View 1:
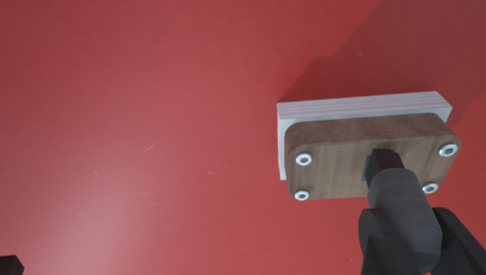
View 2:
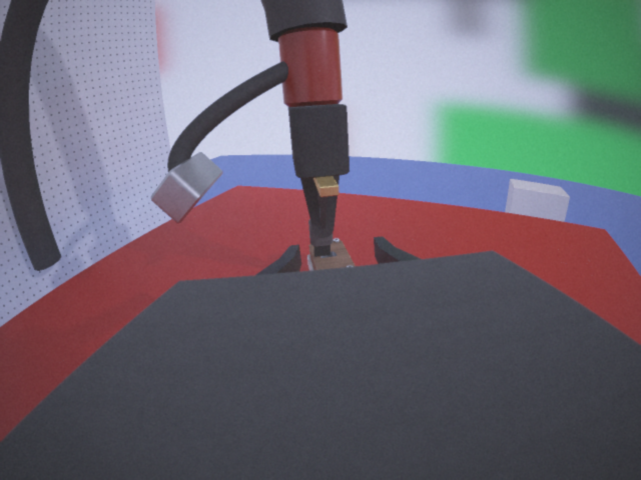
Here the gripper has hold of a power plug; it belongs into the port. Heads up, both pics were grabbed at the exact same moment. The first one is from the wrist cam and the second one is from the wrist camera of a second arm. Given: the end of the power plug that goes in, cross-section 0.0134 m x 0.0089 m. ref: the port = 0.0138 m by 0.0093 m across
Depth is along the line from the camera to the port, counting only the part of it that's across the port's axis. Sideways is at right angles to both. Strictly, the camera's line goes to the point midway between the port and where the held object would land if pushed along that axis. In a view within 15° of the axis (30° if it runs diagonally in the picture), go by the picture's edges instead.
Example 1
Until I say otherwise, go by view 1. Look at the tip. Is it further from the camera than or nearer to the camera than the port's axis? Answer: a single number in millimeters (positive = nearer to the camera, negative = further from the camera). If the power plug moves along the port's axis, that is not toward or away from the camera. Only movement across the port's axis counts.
4.6

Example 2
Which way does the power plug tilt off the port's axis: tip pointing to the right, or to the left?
Right

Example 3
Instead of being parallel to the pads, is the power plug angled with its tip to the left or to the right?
Right

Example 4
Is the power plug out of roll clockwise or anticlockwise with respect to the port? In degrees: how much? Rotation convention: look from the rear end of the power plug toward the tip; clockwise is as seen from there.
3° clockwise

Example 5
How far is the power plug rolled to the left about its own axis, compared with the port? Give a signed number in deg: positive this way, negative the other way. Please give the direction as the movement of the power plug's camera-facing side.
-3

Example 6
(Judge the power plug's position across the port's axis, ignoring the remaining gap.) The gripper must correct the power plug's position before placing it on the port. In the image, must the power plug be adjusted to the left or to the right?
To the left

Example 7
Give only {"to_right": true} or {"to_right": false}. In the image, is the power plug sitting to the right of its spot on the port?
{"to_right": true}
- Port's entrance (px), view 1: (376, 168)
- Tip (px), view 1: (381, 162)
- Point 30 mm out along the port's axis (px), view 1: (412, 240)
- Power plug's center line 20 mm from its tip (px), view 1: (397, 208)
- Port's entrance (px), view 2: (328, 254)
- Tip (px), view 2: (322, 253)
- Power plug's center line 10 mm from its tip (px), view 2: (321, 243)
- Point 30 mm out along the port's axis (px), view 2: (326, 222)
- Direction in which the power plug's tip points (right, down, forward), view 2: [0.04, 0.83, 0.55]
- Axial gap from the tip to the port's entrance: 2.2 mm
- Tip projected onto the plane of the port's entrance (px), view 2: (322, 255)
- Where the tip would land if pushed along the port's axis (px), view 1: (379, 157)
